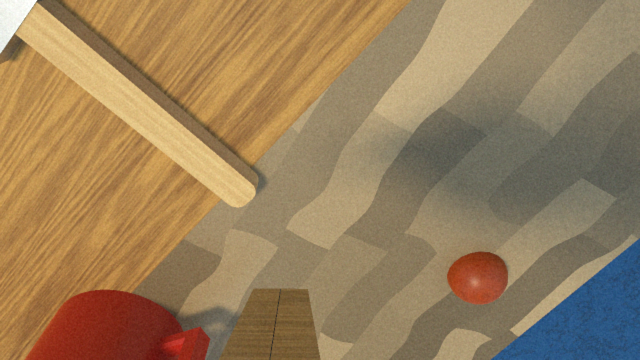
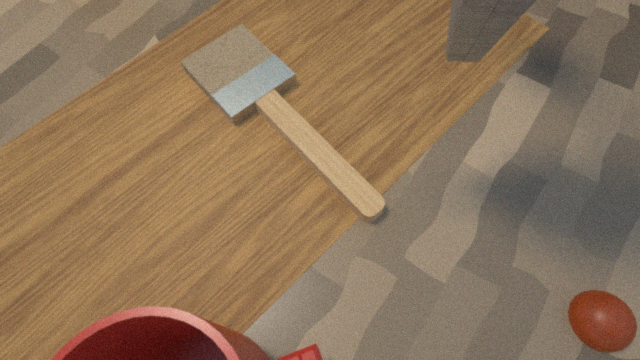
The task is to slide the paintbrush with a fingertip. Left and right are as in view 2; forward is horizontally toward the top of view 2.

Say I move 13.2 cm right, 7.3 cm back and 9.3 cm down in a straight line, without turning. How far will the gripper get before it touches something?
All the way
